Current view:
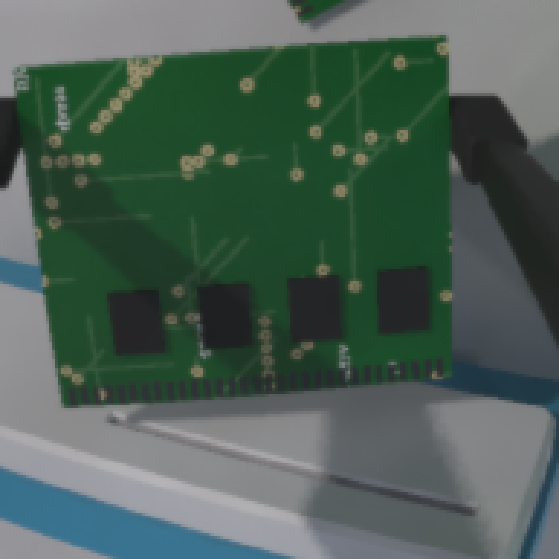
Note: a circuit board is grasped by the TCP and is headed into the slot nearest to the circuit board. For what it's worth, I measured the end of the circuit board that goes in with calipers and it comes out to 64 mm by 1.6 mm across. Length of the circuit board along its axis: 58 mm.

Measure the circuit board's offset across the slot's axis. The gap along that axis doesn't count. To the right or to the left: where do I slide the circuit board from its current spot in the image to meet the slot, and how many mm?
To the right, 5 mm

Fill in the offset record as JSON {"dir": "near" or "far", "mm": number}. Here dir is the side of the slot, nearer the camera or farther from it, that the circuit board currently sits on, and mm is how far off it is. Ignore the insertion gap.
{"dir": "far", "mm": 5}

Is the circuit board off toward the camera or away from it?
away

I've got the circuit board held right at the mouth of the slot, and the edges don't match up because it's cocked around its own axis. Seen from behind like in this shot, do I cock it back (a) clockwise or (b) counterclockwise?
a

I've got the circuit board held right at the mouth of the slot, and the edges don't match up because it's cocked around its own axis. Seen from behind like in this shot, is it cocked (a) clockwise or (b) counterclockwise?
b

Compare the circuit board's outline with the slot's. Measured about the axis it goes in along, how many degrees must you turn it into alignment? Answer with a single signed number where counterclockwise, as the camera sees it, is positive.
-26 degrees

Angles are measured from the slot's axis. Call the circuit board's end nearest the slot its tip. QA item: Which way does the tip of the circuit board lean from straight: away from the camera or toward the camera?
The tip leans 4° toward the camera.

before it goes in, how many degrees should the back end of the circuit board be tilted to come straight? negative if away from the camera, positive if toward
+4°

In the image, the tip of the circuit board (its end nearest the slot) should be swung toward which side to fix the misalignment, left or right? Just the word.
left

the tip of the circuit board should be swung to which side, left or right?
left

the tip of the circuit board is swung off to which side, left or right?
right
